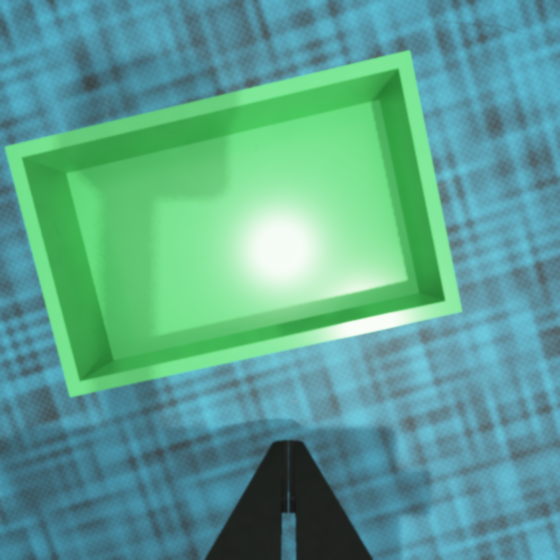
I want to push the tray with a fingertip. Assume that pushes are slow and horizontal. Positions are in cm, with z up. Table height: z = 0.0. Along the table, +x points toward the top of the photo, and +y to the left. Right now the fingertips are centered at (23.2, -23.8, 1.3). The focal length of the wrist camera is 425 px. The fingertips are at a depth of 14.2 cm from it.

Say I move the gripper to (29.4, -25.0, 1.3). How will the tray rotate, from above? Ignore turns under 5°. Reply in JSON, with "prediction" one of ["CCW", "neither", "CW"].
{"prediction": "CCW"}

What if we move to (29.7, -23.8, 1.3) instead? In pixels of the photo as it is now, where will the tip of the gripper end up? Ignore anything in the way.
(288, 250)

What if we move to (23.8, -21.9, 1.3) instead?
(232, 426)
